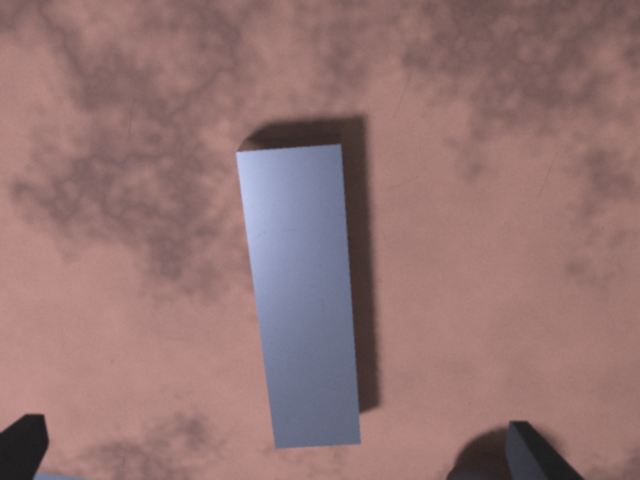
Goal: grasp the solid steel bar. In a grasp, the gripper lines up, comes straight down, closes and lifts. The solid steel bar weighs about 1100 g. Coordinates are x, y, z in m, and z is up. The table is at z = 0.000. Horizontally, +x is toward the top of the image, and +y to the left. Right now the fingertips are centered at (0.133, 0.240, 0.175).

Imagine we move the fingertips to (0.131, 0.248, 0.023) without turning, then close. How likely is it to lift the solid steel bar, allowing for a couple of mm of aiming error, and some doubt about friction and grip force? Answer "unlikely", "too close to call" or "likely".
unlikely

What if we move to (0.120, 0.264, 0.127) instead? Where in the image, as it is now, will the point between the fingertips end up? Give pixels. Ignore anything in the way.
(202, 356)

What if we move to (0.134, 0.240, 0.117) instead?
(293, 291)
